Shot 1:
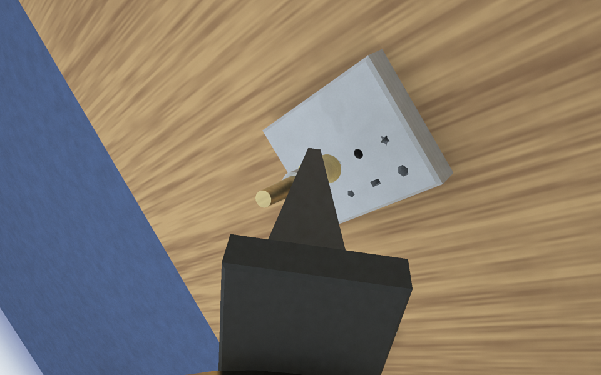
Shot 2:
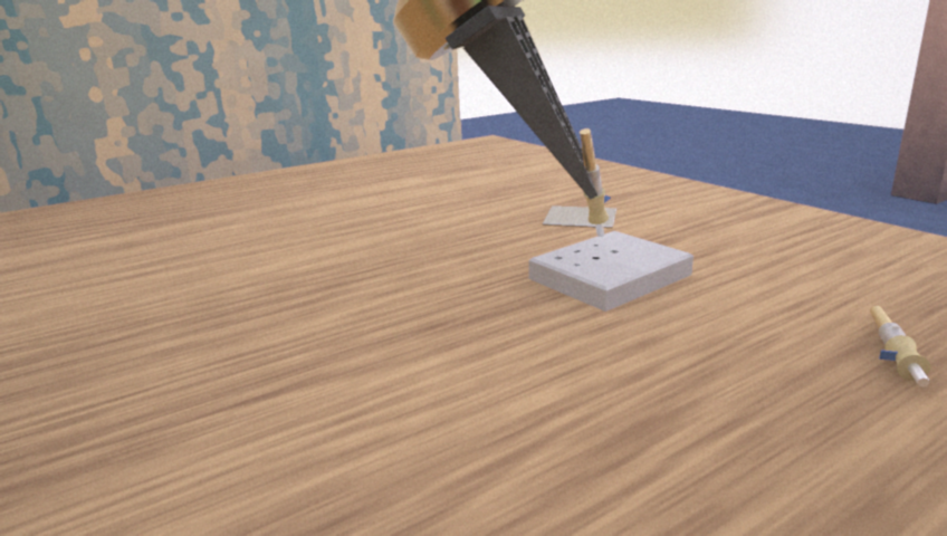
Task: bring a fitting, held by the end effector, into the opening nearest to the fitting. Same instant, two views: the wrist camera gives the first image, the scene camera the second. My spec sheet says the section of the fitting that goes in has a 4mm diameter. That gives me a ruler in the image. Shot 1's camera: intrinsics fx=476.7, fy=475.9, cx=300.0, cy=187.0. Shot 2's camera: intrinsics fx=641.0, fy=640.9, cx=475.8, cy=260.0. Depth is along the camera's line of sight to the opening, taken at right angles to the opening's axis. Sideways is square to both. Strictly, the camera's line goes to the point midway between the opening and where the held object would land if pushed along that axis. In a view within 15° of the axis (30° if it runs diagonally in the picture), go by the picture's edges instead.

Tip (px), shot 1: [336, 164]
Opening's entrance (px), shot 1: [358, 153]
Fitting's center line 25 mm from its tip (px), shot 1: [313, 175]
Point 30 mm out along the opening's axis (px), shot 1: [318, 182]
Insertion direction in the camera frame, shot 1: [0.59, -0.41, 0.70]
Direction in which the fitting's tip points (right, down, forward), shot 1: [0.40, -0.20, 0.89]
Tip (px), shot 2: [600, 234]
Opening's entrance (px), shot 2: [596, 258]
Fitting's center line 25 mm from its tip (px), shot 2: [594, 196]
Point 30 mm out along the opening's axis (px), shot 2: [597, 205]
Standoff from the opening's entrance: 13.6 mm
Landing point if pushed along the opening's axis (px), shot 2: [600, 258]
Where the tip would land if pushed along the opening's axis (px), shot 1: [354, 152]
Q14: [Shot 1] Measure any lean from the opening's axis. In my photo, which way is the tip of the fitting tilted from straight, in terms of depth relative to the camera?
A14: Away from the camera
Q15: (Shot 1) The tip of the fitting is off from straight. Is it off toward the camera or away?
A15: away
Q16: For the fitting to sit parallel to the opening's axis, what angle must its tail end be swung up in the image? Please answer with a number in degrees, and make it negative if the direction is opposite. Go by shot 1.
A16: -3.5
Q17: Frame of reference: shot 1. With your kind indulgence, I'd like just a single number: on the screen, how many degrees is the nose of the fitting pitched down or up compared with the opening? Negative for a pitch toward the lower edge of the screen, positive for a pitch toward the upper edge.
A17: -3.5°
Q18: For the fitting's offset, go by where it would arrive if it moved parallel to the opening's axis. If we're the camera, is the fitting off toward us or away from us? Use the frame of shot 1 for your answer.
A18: away from us
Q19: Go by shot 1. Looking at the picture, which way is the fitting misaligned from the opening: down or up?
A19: Up
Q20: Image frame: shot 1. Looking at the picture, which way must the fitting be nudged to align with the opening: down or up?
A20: Down
